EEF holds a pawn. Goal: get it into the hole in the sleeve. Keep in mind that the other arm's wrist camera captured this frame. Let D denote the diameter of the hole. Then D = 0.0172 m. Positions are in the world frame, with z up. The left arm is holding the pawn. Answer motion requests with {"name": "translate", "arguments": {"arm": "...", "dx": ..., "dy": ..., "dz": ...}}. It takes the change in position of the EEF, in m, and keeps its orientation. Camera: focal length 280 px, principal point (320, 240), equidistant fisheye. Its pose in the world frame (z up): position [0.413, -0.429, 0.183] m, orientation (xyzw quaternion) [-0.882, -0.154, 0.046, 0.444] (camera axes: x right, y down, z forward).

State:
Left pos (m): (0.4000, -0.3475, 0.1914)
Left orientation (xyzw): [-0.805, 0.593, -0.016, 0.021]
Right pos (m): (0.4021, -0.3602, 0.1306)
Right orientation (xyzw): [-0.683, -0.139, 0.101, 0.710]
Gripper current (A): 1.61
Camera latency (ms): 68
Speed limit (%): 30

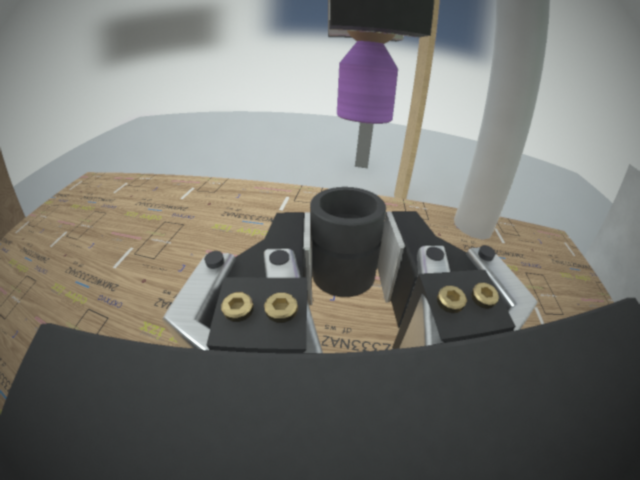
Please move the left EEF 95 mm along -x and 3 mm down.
{"name": "translate", "arguments": {"arm": "left", "dx": -0.0950, "dy": 0.0000, "dz": -0.0030}}
